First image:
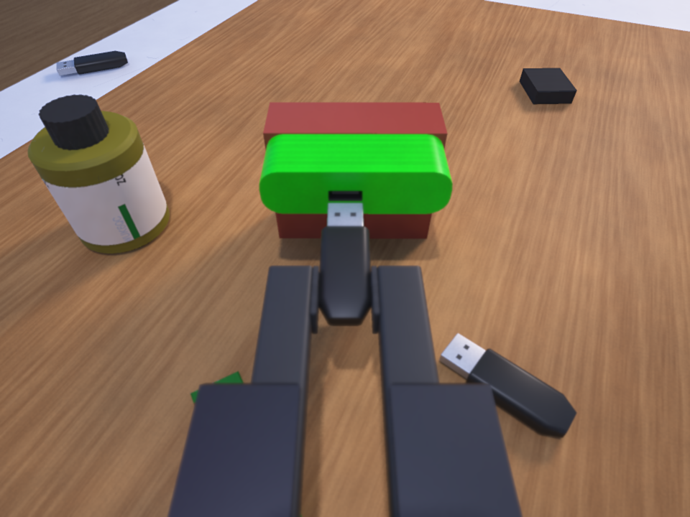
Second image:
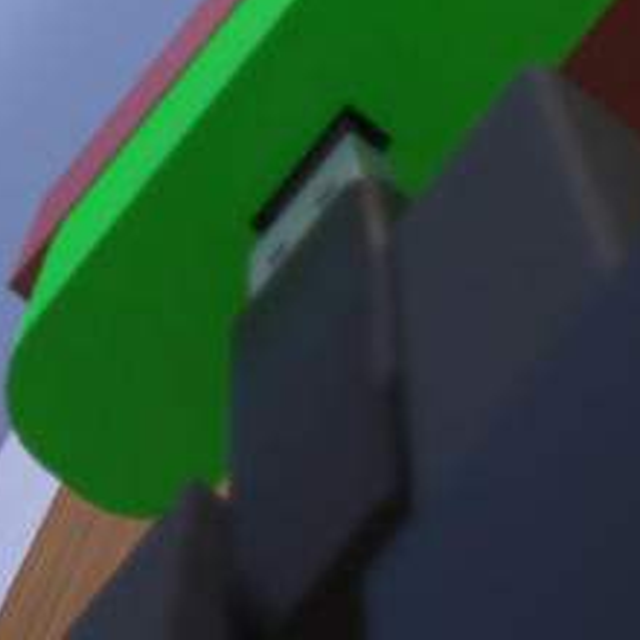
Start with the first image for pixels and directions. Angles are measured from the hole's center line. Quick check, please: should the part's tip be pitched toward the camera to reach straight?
No
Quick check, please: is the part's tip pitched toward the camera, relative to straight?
Yes
